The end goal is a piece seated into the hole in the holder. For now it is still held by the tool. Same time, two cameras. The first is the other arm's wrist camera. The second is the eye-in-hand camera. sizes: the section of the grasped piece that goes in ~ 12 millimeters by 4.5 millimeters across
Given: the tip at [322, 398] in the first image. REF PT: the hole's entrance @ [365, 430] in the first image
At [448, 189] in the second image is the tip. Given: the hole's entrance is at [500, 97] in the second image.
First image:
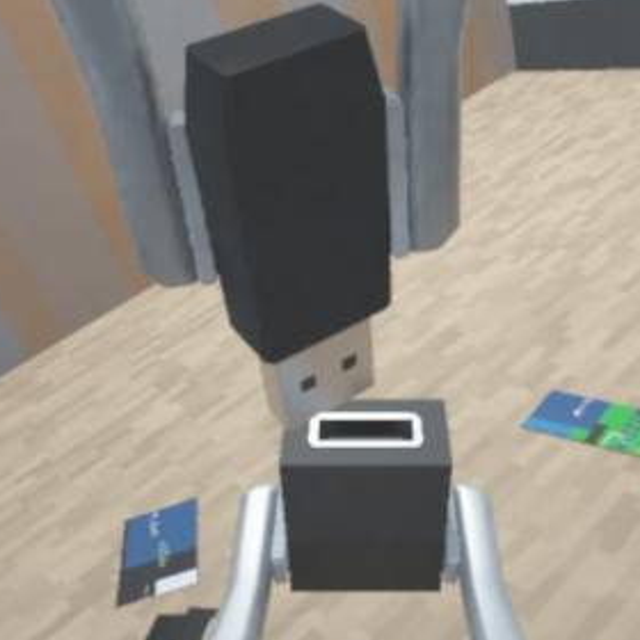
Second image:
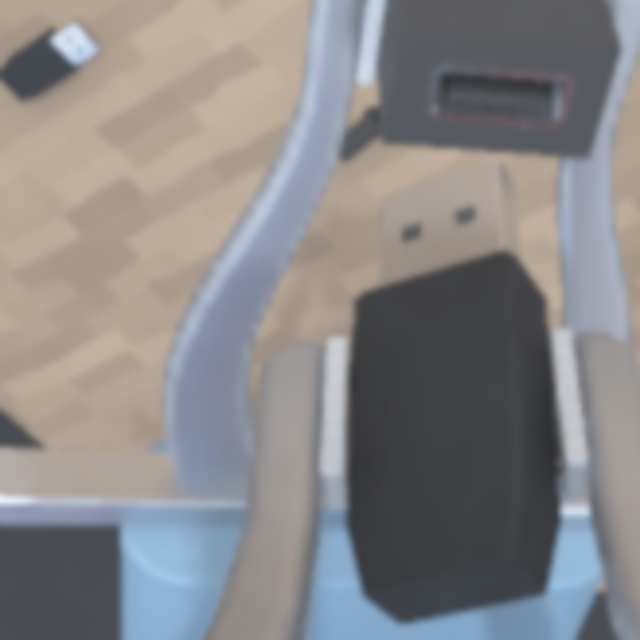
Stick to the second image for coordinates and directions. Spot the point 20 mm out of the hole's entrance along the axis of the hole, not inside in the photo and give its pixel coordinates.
[526, 240]
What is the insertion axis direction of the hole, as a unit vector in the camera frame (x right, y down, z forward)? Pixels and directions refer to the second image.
[-0.10, -0.69, 0.71]
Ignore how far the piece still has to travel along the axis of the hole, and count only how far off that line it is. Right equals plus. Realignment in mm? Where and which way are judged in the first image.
5 mm
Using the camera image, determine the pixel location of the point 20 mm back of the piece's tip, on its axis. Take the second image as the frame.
[451, 372]
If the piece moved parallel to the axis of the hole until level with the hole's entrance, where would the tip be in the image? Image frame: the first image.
[324, 454]
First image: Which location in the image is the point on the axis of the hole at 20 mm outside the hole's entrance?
[365, 288]
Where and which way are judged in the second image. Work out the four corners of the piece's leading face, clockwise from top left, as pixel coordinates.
[380, 194], [497, 156], [517, 185], [402, 222]
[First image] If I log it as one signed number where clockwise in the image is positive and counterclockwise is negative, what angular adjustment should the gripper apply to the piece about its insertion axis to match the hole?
35°
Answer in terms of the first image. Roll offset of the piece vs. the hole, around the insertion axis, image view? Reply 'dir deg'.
ccw 35
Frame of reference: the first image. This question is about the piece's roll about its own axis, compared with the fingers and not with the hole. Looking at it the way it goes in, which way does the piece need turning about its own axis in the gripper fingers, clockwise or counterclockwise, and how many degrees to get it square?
24° clockwise
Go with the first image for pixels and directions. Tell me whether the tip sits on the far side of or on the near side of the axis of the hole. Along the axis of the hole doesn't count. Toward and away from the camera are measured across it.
near side
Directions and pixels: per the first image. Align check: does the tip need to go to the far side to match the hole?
yes
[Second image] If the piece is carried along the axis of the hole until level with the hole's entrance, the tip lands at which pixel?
[441, 132]
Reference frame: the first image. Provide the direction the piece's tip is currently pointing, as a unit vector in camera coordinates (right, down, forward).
[0.05, 0.65, 0.76]
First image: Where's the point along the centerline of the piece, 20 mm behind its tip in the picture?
[303, 252]
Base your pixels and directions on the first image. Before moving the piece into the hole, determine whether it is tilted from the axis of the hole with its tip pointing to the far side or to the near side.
far side
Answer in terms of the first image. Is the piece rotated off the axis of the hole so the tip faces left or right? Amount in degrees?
3° right
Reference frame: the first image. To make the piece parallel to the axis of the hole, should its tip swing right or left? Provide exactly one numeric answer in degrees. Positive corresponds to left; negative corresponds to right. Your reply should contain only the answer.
3
